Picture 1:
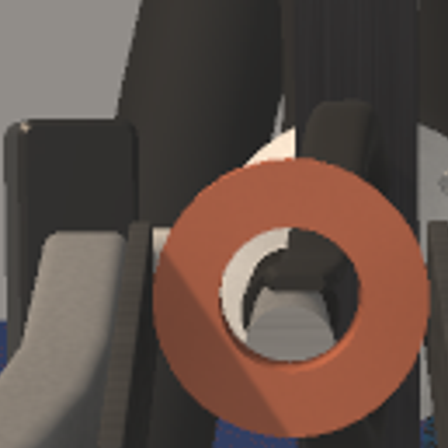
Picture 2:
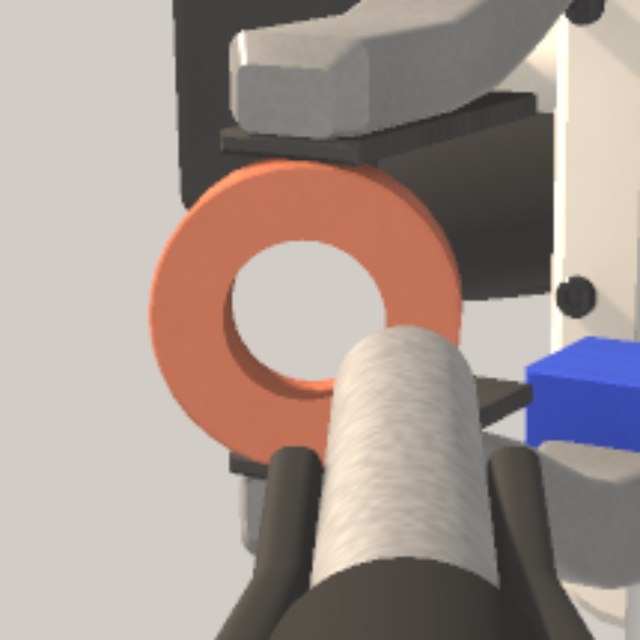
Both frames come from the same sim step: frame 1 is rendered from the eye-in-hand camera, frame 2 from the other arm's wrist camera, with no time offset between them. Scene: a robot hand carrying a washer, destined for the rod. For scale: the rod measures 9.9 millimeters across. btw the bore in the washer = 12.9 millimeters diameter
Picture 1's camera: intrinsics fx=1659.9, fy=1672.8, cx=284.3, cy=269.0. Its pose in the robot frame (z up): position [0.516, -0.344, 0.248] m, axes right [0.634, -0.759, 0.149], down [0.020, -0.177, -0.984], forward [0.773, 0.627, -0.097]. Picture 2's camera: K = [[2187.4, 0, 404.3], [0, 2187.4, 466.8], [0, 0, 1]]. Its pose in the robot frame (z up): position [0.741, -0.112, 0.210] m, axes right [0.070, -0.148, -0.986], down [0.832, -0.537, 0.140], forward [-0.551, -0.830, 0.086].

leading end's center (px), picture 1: (290, 292)
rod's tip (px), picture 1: (289, 352)
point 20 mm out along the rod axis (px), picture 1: (289, 374)
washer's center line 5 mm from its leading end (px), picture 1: (290, 298)
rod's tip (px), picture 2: (404, 395)
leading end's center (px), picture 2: (304, 321)
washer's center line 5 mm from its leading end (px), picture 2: (309, 307)
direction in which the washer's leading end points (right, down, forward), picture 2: [-0.04, 0.29, -0.96]
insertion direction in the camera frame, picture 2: [0.00, 0.30, -0.95]
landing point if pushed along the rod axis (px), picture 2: (289, 397)
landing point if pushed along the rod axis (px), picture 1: (290, 277)
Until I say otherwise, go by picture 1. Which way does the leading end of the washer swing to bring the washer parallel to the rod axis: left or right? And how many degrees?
1° right
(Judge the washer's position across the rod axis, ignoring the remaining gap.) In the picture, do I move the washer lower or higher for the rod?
Move it lower in the picture.
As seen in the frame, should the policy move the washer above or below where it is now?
Below
